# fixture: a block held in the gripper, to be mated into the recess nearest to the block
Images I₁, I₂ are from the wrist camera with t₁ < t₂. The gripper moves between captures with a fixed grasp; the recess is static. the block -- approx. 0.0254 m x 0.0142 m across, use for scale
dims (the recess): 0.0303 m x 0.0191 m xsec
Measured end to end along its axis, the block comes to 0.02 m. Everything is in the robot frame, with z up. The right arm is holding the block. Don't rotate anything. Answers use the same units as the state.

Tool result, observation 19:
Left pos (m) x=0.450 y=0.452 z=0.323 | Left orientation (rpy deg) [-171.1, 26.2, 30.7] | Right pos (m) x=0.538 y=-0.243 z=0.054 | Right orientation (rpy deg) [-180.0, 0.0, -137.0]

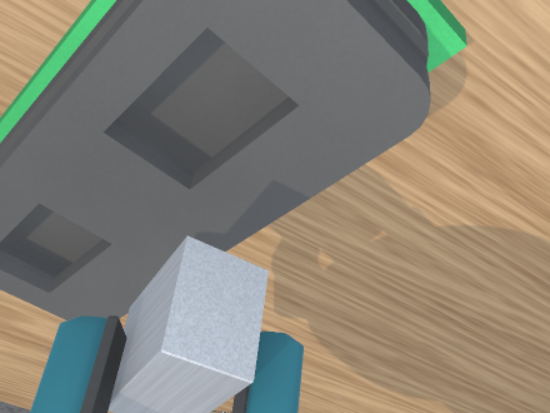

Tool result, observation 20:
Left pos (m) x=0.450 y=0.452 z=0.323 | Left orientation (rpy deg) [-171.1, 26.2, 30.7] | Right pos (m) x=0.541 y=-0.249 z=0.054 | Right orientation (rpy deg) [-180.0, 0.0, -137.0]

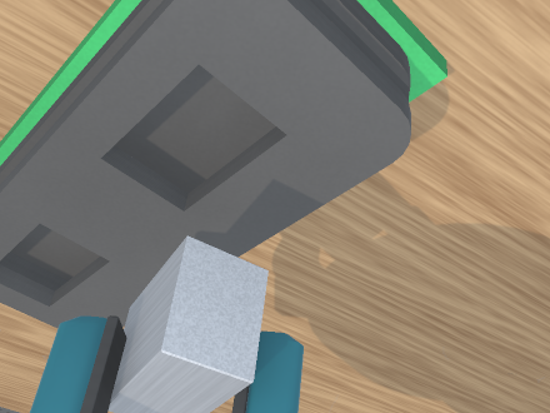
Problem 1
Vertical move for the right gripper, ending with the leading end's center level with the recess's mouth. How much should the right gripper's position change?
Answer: x=0.000 y=0.000 z=-0.024

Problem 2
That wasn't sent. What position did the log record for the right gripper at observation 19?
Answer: x=0.538 y=-0.243 z=0.054

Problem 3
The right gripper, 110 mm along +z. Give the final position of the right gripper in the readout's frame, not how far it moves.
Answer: x=0.541 y=-0.249 z=0.164
